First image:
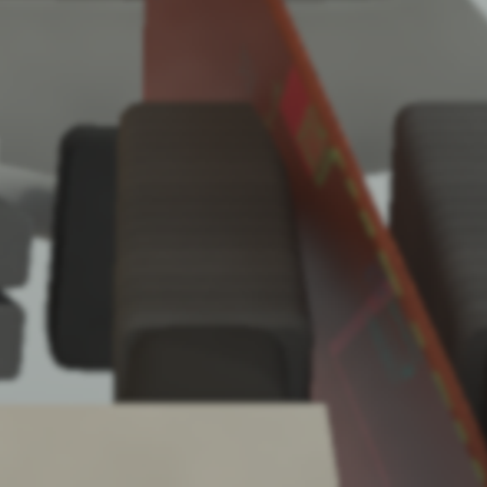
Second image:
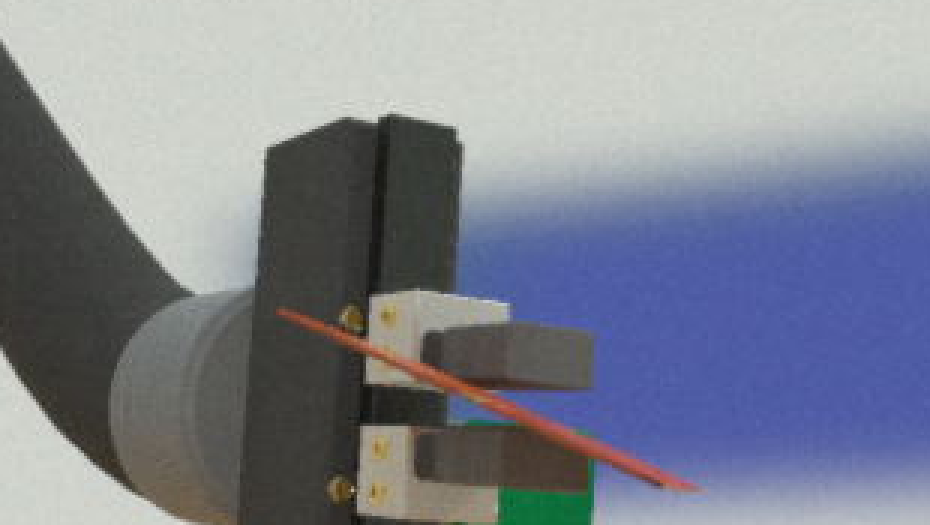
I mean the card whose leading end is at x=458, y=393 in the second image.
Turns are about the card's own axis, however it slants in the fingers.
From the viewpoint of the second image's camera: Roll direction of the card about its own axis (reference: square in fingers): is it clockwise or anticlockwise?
clockwise
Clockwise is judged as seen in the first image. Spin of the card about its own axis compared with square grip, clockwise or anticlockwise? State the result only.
anticlockwise
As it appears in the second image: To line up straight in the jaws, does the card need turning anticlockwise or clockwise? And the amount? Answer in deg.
anticlockwise, 21.3 deg
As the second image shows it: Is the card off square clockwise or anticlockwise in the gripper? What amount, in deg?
clockwise, 21.3 deg
